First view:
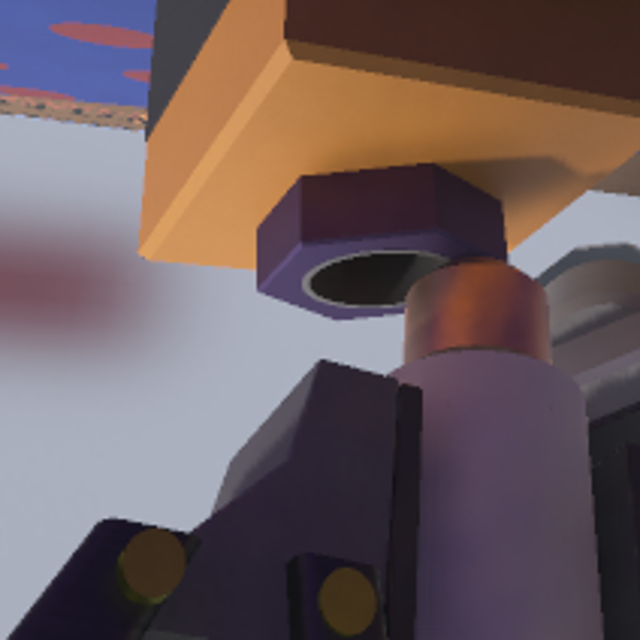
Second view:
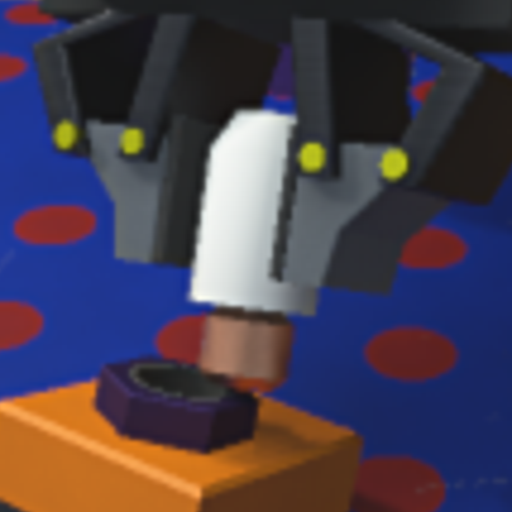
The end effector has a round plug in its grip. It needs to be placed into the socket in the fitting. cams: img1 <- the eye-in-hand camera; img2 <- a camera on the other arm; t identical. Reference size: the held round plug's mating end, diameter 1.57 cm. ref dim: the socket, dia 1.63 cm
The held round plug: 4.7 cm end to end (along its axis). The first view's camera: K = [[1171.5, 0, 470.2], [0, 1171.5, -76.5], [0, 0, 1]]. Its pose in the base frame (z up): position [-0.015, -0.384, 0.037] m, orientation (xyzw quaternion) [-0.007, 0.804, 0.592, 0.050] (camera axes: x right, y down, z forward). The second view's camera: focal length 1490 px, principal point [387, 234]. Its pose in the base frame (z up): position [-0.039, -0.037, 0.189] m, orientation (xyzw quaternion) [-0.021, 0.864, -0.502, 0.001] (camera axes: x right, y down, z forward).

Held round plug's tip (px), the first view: [476, 285]
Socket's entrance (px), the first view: [382, 280]
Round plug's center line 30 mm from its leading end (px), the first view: [478, 573]
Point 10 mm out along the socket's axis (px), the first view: [386, 372]
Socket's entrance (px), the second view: [181, 381]
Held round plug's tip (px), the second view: [241, 386]
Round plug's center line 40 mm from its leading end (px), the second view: [273, 159]
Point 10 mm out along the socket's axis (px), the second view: [192, 326]
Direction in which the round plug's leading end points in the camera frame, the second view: [-0.14, 0.99, -0.04]
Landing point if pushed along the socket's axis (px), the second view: [239, 394]
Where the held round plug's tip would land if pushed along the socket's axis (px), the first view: [475, 272]
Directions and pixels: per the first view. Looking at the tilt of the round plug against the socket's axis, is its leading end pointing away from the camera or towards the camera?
Away
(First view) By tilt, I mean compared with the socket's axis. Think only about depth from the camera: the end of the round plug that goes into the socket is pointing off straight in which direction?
Away from the camera
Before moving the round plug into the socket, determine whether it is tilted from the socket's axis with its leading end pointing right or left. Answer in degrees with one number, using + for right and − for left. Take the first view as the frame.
5
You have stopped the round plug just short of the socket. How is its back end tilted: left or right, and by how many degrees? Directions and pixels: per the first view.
Left, 5°
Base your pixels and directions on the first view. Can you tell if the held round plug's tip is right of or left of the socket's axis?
Right
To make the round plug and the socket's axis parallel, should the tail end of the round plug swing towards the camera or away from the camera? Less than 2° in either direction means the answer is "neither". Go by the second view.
Towards
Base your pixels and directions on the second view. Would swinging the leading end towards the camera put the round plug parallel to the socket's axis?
No
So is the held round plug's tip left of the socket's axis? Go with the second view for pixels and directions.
No
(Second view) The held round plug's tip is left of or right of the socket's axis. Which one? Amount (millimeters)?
Right, 10.4 mm
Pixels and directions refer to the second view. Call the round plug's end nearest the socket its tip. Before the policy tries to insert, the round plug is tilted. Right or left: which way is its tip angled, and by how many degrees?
Right, 4 degrees
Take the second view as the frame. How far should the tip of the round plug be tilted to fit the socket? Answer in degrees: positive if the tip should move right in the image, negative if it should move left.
-4°
